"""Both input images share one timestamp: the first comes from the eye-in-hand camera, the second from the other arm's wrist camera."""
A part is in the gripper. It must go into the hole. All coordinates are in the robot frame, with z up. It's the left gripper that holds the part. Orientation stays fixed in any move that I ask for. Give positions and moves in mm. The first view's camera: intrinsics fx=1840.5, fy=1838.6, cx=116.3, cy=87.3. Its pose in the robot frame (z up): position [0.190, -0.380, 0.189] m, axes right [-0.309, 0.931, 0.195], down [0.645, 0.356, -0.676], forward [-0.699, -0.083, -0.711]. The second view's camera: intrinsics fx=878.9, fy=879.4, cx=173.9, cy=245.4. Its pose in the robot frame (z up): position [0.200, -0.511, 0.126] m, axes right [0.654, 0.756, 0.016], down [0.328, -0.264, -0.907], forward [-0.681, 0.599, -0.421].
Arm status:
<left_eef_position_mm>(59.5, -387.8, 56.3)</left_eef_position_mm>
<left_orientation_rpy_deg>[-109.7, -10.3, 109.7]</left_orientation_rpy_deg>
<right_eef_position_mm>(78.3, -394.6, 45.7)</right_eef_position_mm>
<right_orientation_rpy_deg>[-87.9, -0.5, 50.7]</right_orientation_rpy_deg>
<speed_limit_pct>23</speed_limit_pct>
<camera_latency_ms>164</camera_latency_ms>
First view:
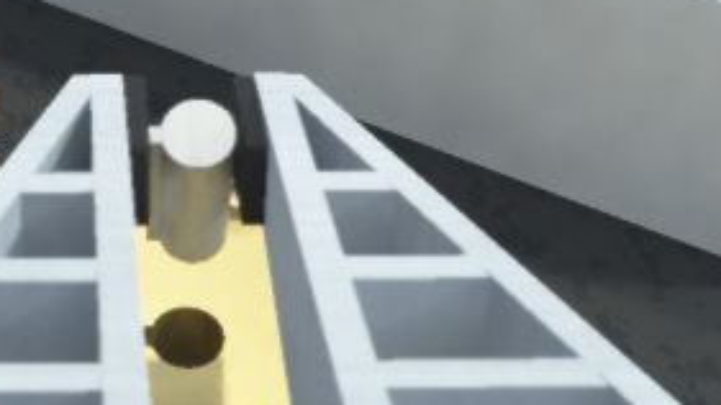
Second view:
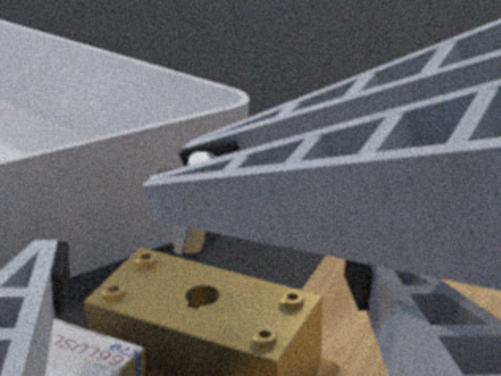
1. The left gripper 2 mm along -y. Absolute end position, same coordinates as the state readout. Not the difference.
(59.5, -389.8, 56.3)
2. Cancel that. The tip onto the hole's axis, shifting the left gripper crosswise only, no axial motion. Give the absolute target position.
(62.5, -386.8, 56.3)
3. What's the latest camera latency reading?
164 ms
